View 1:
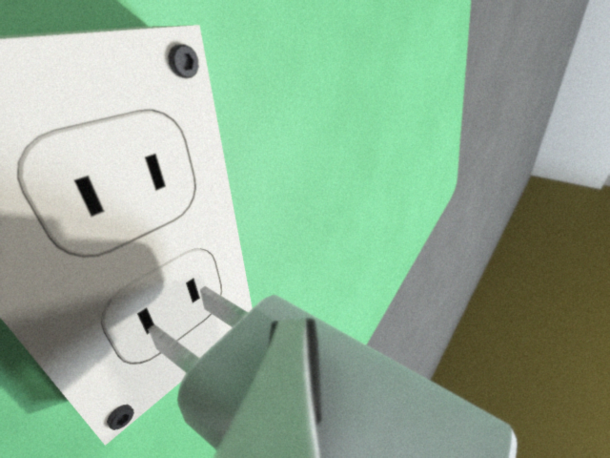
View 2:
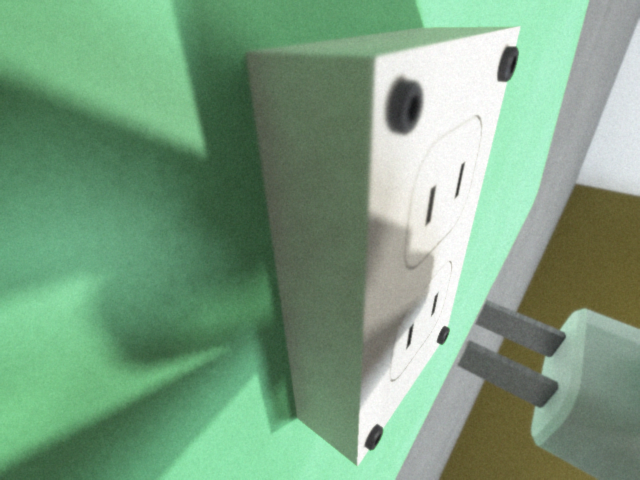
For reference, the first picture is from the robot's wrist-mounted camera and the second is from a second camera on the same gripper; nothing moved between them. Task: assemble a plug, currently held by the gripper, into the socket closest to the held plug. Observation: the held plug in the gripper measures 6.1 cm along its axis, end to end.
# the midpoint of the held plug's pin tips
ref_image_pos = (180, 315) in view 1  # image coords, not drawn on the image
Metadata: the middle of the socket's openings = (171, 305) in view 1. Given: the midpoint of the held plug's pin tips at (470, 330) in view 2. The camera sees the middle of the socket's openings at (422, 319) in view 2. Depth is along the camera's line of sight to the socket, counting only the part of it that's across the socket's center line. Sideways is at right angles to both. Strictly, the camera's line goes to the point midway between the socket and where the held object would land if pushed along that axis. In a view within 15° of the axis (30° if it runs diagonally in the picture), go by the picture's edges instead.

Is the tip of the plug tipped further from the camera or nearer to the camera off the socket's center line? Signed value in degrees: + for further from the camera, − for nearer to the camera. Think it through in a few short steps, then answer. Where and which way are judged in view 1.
If it were straight, the plug would be seen about 46° from end-on
It's seen about 53° from end-on
Its tail end leans 53 - 46 = 7° further from the camera, so its tip points nearer to the camera
So: -7
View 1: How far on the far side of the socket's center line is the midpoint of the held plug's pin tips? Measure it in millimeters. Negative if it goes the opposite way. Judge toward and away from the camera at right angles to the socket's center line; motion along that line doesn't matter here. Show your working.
View 1: tip at (180, 315), socket at (171, 305)
View 2: tip at (470, 330), socket at (422, 319)
Let g be the gap along the axis, d the offset away from view 1's camera, and s the offset downward in view 1
s ≈ 0.4 mm
In view 1 it looks 2.8 mm out along the axis: 0.7 g + 0.72 d = 2.8
In view 2 it looks 9.0 mm out along the axis: 0.97 g + 0.21 d - 0.09 s = 9.0
Solving: g = 10.7 mm, d = -6.5 mm
So: -6.5
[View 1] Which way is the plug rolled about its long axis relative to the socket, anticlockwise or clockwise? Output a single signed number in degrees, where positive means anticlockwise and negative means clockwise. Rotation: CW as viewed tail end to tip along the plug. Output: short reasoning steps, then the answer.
Across its tip, its midline runs from (151, 338) to (206, 294)
Matched to the socket, that would run from (151, 338) to (206, 294)
So it's rolled about 0°
So: 0
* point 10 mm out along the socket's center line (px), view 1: (195, 324)
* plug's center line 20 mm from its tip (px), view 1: (252, 365)
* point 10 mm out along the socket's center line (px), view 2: (465, 340)
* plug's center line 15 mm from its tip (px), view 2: (553, 368)
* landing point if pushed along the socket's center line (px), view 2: (420, 307)
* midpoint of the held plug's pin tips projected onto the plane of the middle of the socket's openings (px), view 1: (153, 293)
